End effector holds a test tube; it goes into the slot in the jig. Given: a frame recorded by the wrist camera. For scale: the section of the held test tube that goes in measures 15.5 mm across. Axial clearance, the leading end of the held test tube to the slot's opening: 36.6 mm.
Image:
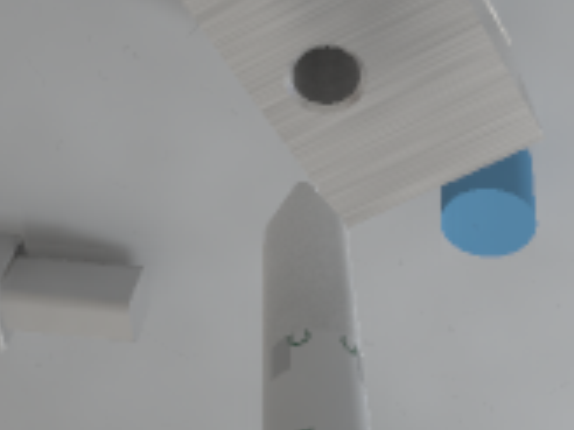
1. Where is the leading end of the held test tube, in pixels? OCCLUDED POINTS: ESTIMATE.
(303, 189)
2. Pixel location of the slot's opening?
(326, 79)
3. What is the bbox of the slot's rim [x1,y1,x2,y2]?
[292, 50, 360, 107]
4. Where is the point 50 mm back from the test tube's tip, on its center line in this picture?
(314, 402)
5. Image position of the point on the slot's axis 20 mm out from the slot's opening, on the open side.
(328, 130)
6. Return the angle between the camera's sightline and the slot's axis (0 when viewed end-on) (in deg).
32.4 degrees
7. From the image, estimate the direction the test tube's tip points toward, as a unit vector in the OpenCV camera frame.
[-0.07, -0.45, 0.89]
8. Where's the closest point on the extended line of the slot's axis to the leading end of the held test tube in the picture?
(330, 179)
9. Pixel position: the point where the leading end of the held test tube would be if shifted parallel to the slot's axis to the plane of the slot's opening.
(303, 87)
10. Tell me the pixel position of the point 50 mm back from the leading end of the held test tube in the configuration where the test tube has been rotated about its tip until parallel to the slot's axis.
(302, 406)
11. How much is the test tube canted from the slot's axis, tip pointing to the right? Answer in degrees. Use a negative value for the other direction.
-2.0
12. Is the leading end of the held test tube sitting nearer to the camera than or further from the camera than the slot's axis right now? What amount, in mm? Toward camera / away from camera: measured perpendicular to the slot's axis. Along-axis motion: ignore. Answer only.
Further, 2.1 mm
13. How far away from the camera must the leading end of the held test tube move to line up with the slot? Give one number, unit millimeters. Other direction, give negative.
-2.1
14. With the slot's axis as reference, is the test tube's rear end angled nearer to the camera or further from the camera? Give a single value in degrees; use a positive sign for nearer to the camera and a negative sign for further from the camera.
0.6
